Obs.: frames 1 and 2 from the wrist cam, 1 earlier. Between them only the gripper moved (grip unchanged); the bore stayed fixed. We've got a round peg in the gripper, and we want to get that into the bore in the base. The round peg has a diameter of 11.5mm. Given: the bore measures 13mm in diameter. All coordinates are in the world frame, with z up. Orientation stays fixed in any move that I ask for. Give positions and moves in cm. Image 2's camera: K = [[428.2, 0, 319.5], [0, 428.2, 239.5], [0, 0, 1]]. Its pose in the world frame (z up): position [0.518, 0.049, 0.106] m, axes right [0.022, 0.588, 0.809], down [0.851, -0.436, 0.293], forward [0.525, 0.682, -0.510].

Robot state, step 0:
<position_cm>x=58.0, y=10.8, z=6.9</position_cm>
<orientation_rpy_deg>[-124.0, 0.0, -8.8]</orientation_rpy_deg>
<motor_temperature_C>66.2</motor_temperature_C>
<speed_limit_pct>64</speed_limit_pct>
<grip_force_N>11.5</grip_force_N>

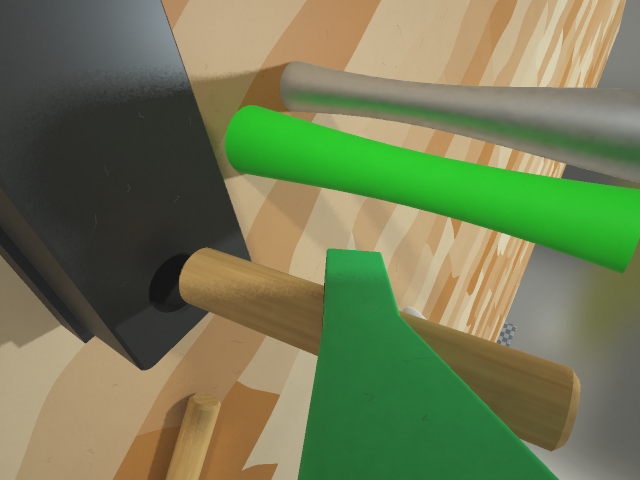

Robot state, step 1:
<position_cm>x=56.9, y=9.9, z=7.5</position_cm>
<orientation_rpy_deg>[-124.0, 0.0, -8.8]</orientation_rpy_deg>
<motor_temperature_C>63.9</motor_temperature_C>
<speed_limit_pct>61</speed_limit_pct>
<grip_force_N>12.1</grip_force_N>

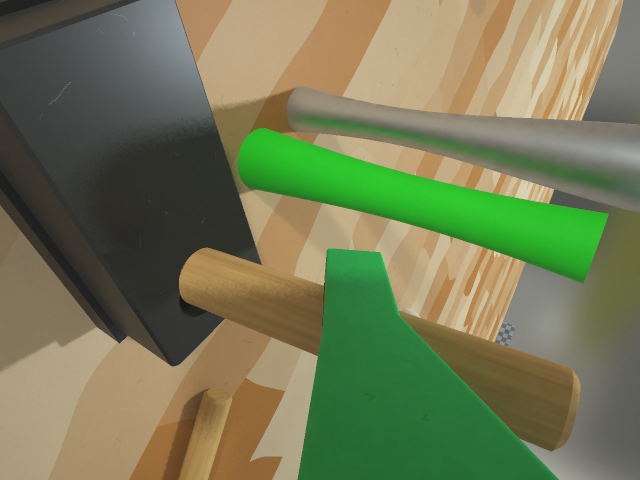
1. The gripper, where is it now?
x=56.9, y=9.9, z=7.5
